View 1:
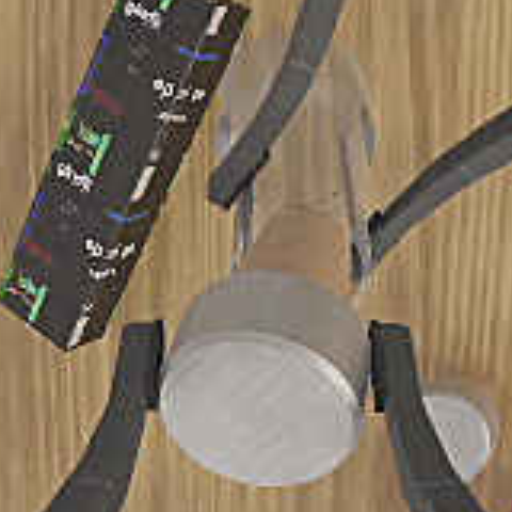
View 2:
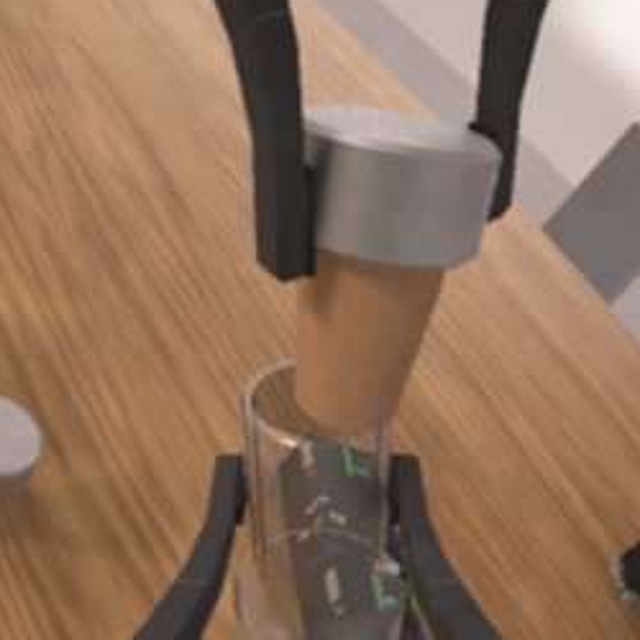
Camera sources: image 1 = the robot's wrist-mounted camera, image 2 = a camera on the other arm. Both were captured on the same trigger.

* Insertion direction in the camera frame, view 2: [0.00, 0.84, 0.54]
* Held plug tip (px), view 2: [345, 402]
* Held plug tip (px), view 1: [305, 246]
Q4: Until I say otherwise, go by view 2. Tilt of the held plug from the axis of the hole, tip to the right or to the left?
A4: Left
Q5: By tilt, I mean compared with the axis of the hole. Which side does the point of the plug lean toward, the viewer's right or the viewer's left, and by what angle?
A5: The viewer's left, 8.7°
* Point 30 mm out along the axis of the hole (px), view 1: [307, 386]
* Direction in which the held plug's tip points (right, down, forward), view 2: [-0.15, 0.89, 0.44]
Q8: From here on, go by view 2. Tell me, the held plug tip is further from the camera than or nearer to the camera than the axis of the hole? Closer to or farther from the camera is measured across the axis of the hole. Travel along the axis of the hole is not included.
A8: Nearer
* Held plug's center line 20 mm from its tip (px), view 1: [284, 317]
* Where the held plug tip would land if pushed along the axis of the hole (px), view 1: [304, 233]
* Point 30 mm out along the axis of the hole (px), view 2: [316, 225]
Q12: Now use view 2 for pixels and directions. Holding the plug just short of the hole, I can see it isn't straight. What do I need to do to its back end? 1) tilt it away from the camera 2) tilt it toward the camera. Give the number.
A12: 2
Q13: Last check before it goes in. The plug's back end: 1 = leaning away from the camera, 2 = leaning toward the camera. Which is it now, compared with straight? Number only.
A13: 1
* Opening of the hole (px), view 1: [302, 272]
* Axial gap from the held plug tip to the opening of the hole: 3.8 mm
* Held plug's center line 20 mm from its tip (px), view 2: [368, 281]
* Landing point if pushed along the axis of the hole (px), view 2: [344, 422]
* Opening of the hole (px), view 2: [317, 396]
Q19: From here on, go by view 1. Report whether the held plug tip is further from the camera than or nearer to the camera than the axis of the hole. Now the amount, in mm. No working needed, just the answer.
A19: 8.0 mm nearer
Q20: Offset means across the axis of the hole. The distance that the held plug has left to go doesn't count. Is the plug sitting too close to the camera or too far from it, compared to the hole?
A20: Too close
